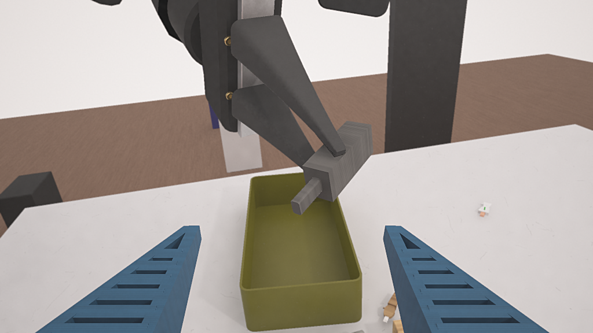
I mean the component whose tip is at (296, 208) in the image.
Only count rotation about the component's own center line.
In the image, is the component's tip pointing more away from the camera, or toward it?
toward

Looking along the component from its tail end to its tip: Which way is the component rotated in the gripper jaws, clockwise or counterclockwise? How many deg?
clockwise, 19°
